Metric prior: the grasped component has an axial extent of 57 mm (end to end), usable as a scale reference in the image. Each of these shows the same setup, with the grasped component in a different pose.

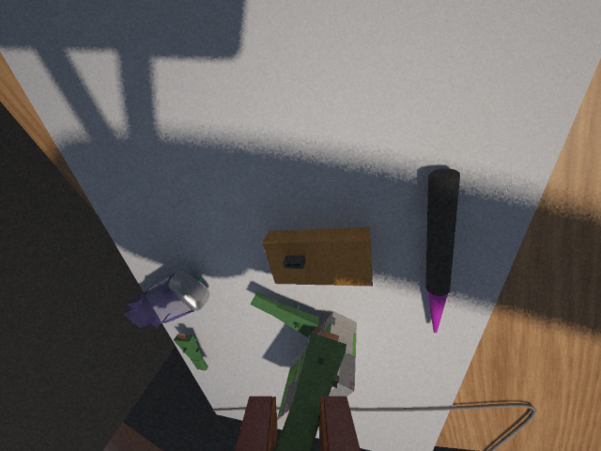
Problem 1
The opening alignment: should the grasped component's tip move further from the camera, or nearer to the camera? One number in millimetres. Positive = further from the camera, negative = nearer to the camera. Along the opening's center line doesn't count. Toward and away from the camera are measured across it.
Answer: -16.1
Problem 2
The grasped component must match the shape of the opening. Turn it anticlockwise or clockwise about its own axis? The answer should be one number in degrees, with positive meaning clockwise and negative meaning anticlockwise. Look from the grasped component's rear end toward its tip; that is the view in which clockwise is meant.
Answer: -10
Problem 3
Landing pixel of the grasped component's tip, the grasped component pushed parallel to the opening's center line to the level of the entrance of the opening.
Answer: x=335, y=295

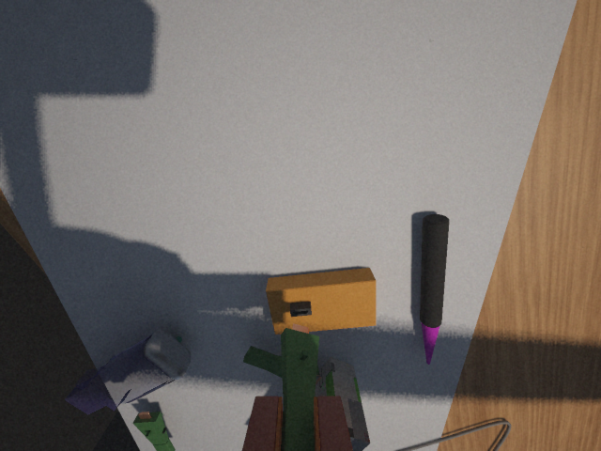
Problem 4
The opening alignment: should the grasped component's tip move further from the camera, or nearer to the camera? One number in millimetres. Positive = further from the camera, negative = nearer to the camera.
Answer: 1.5
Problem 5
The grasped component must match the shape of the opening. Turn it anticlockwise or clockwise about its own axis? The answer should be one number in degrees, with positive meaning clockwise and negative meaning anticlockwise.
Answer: -30
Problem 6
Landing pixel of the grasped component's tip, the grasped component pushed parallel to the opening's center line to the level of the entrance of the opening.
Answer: x=300, y=310

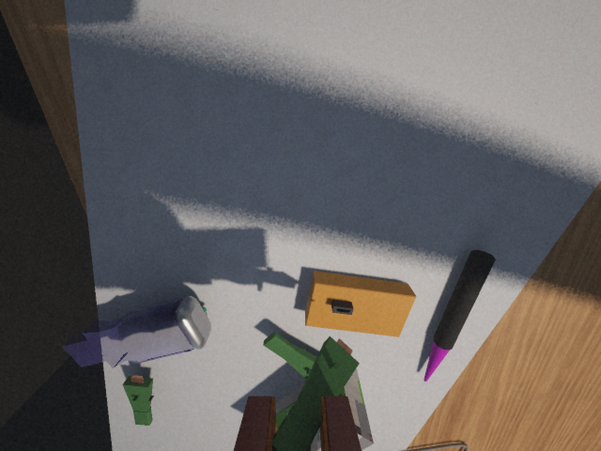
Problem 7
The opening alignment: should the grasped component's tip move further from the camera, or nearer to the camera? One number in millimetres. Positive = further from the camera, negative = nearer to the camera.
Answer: -2.2
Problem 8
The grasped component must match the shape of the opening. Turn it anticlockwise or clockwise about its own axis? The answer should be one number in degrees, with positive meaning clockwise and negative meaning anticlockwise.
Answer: -18
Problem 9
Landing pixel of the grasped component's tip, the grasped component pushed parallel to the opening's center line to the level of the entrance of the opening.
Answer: x=339, y=314

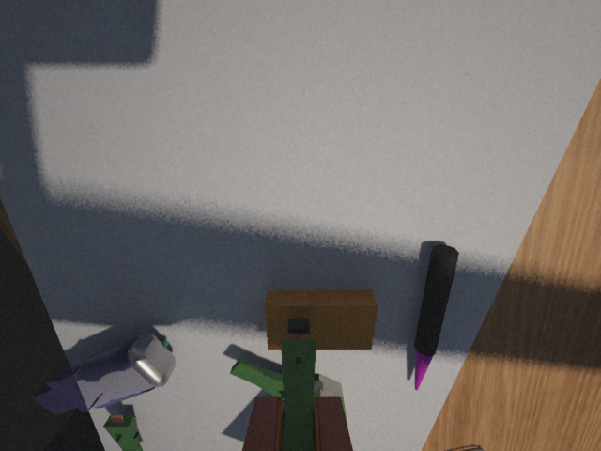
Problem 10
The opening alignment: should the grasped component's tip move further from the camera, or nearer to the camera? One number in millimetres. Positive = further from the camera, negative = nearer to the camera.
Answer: 0.0
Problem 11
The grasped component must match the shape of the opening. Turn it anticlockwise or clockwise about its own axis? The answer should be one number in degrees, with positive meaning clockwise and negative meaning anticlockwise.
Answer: 0
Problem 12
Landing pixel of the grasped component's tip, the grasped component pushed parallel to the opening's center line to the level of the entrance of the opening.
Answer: x=298, y=330

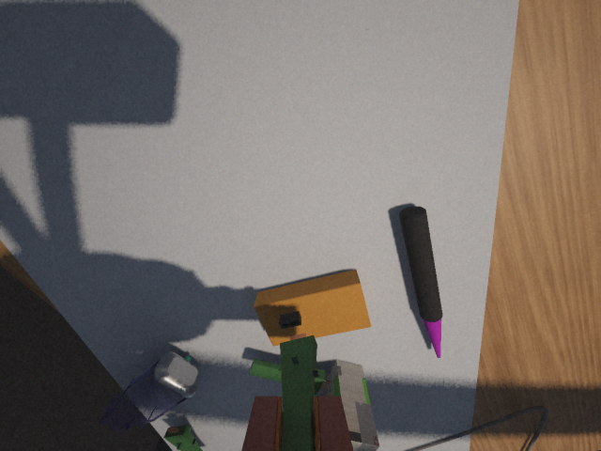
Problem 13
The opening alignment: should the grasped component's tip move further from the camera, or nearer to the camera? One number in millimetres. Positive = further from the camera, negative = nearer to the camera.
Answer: 0.8
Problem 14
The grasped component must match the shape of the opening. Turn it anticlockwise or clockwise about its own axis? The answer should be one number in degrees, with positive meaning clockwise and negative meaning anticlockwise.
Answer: 1
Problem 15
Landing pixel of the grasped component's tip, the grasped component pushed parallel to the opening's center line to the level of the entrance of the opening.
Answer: x=299, y=323

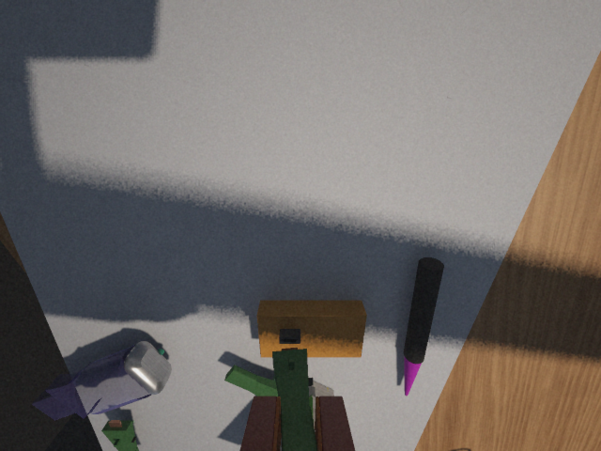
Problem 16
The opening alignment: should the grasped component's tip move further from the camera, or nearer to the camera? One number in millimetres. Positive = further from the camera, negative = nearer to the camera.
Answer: 0.0
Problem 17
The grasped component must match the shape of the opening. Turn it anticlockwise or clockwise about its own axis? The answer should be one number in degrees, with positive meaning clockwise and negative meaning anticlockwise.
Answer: 0
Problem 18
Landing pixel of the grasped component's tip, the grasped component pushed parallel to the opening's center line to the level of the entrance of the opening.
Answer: x=289, y=340

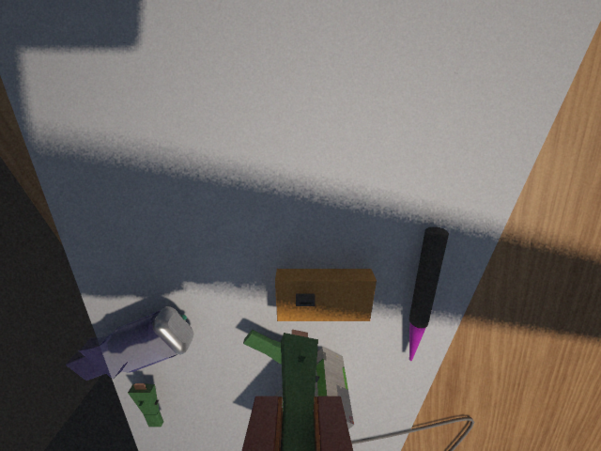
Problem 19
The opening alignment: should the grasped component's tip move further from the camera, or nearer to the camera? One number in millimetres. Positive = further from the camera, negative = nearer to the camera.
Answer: 0.9
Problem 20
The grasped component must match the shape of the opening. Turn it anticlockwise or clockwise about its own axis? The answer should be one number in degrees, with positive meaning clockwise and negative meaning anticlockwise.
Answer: -16
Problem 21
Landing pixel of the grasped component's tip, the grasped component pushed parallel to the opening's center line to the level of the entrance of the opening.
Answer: x=299, y=302

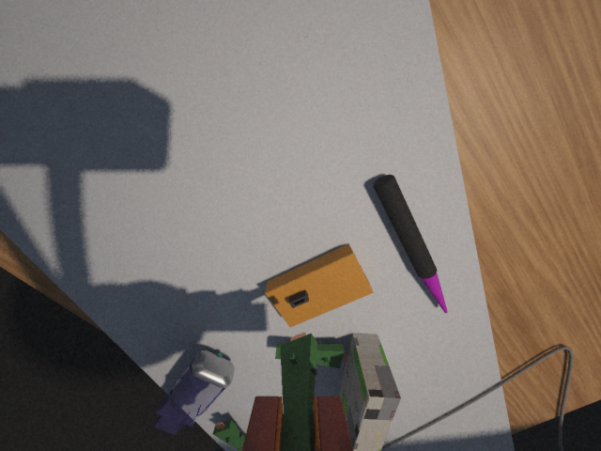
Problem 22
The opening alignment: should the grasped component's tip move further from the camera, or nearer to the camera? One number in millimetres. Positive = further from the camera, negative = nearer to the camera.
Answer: 0.0
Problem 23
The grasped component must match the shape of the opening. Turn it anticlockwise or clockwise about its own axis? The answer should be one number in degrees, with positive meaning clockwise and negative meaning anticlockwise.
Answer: 0
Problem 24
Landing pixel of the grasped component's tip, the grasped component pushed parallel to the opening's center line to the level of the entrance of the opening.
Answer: x=298, y=302
